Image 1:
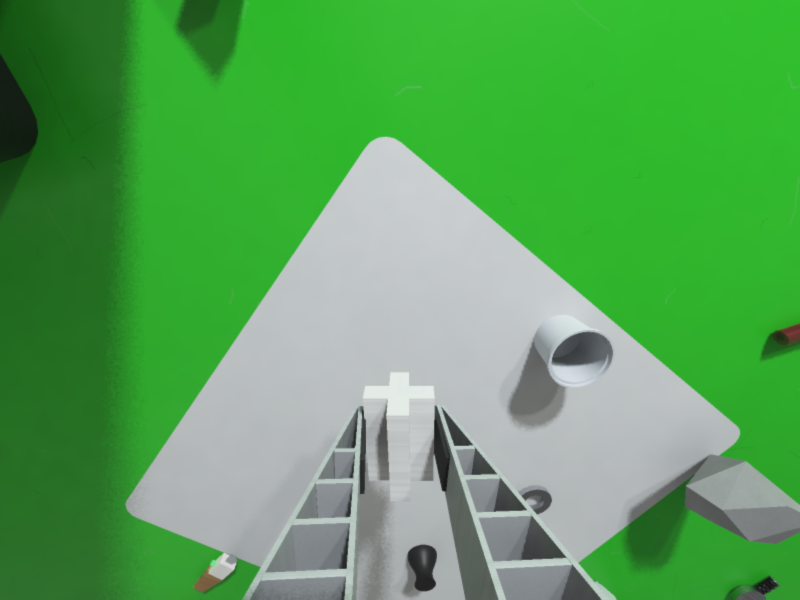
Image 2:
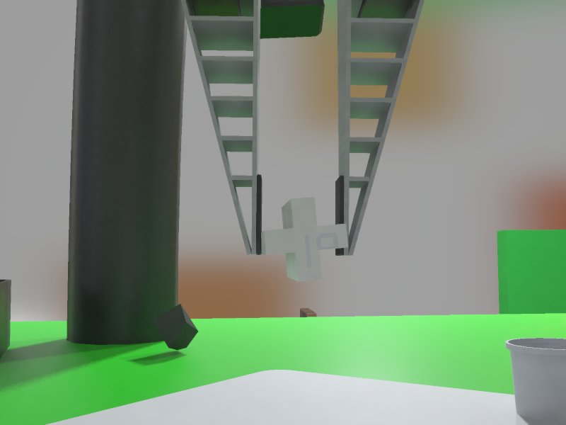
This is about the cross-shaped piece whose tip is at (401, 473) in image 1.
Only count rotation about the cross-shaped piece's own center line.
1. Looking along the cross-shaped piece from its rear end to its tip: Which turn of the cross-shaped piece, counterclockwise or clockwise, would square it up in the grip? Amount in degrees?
5.5 degrees counterclockwise

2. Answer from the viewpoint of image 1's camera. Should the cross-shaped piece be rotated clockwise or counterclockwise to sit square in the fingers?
Counterclockwise

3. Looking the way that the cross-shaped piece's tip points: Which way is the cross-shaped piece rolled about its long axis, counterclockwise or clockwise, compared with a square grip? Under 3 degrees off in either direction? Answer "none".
Clockwise

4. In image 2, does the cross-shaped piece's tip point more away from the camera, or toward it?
Toward
